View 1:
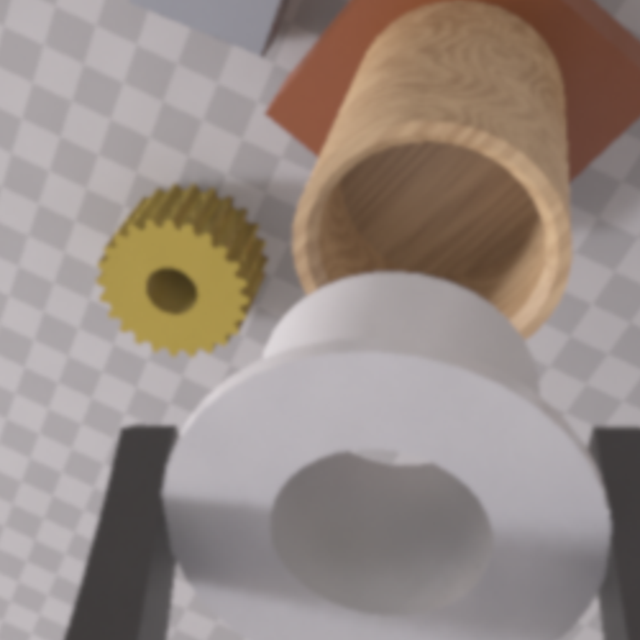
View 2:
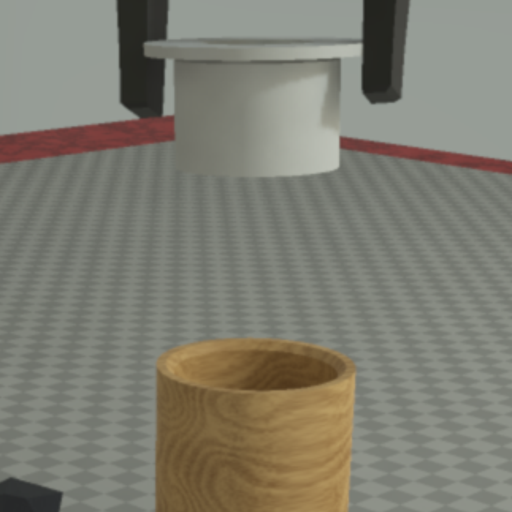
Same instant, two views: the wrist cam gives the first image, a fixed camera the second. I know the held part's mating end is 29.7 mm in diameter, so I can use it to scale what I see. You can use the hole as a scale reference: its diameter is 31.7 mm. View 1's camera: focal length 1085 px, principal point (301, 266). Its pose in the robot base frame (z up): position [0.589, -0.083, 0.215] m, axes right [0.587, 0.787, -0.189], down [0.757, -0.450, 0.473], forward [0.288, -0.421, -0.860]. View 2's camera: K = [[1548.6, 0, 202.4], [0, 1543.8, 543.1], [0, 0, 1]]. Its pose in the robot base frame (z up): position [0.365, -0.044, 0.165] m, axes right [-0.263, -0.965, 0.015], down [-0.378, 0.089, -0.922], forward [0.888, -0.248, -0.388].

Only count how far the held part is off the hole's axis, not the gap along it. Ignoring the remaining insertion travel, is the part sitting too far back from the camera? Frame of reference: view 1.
No.

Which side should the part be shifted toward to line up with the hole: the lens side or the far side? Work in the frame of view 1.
the far side

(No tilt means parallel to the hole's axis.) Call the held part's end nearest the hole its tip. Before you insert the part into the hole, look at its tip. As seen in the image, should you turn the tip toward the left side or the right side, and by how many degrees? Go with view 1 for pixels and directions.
The right side, 2 degrees

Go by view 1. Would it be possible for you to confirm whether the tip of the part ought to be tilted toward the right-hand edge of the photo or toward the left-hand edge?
It ought to be tilted toward the right-hand edge.
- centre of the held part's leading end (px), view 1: (397, 392)
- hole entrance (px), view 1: (429, 252)
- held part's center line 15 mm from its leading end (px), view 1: (385, 486)
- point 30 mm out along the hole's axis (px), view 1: (406, 373)
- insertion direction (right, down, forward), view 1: [0.19, -0.47, 0.86]
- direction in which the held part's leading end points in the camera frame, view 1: [0.15, -0.50, 0.85]
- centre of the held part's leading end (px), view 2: (257, 166)
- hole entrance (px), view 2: (255, 364)
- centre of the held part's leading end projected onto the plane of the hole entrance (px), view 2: (251, 368)
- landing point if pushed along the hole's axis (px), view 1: (429, 232)

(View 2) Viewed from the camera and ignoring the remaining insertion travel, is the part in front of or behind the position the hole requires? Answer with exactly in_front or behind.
in_front

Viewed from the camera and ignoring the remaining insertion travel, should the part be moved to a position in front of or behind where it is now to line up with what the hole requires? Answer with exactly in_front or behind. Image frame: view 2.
behind
